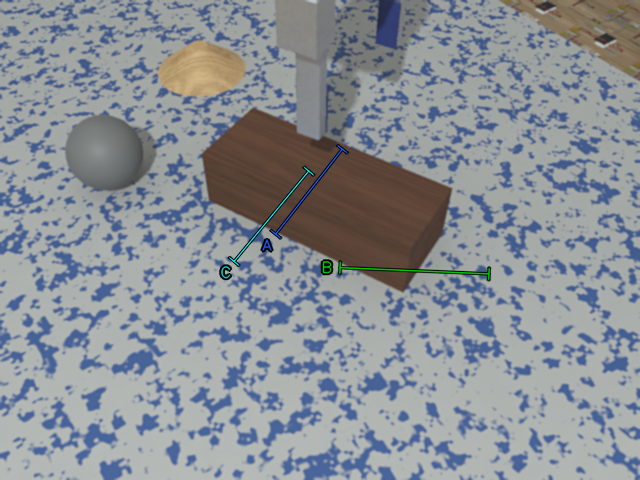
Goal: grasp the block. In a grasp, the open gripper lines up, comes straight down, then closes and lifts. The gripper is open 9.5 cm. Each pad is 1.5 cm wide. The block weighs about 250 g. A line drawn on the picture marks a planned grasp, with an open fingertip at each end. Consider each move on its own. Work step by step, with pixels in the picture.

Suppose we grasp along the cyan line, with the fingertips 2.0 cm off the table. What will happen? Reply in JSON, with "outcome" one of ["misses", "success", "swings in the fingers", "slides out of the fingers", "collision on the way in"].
Open fingertips: [234, 261] and [308, 171]
Way in: a finger hits the block at [300, 140].
Answer: {"outcome": "collision on the way in"}

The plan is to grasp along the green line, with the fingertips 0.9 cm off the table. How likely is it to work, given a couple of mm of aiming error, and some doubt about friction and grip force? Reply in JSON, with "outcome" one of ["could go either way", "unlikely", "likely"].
Open fingertips: [340, 267] and [488, 273]
Way in: clear.
The fingers overlap it by 3.5 cm from their tips.
They only catch its edge, so the first finger pushes it aside.
Answer: {"outcome": "unlikely"}
